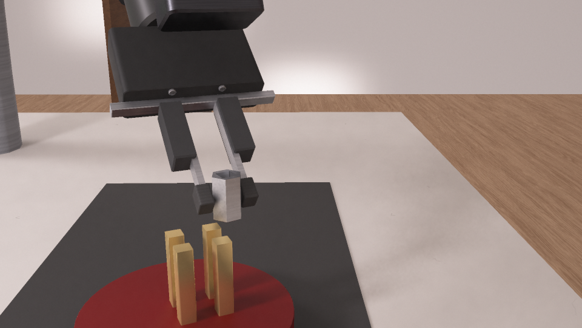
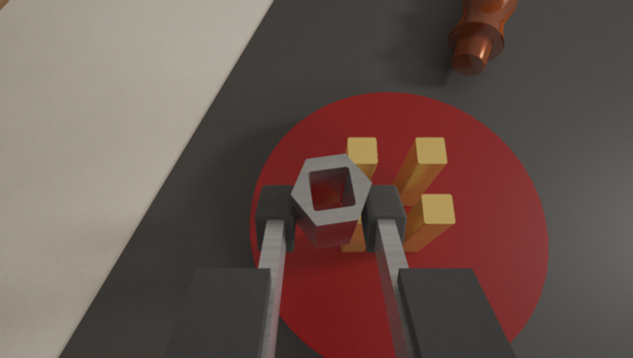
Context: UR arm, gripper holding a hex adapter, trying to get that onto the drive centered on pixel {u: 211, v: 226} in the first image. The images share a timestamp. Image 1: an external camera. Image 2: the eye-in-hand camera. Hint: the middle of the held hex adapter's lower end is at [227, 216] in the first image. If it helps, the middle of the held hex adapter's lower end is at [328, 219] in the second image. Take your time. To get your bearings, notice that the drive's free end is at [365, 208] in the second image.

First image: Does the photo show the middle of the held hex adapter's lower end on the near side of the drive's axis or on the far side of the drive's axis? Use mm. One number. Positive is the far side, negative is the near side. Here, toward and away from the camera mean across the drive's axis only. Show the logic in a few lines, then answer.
The first image: bottom at [227, 216], drive at [211, 226]
The second image: bottom at [328, 219], drive at [365, 208]
Let g be the gap along the axis, d the offset away from the first image's camera, and s the offset to the right in the first image
s ≈ 9.9 mm
In the first image it looks 5.8 mm out along the axis: 0.91 g + 0.41 d - 0.01 s = 5.8
In the second image it looks -7.2 mm out along the axis: 0.31 g - 0.94 d - 0.11 s = -7.2
Solving: g = 3.1 mm, d = 7.5 mm
Answer: +7.5
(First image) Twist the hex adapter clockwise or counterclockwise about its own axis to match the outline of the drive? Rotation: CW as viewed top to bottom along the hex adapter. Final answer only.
clockwise
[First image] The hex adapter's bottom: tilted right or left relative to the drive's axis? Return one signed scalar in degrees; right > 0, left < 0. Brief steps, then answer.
Bottom at [227, 216]
20 mm back along its center line: [226, 185]
If it were straight, that would be at [226, 185]
The difference has a component of 0.0 px left
At about 1.67 px/mm, that's 0.0 / 1.67 = 0.0 mm
Its top leans asin(0.0 / 20) = 0° that way
Answer: 0
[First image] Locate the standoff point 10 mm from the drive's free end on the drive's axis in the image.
[210, 211]
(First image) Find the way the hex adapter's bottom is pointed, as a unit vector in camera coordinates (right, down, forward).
[-0.01, 0.95, 0.31]
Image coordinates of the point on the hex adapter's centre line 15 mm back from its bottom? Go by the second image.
[329, 204]
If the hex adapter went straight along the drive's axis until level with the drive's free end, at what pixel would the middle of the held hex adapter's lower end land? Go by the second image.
[327, 222]
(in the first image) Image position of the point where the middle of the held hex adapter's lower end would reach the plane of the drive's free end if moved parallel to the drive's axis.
[227, 220]
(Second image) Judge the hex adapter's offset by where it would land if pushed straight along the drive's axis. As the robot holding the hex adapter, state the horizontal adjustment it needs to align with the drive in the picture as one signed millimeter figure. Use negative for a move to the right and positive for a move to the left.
-10.0 mm
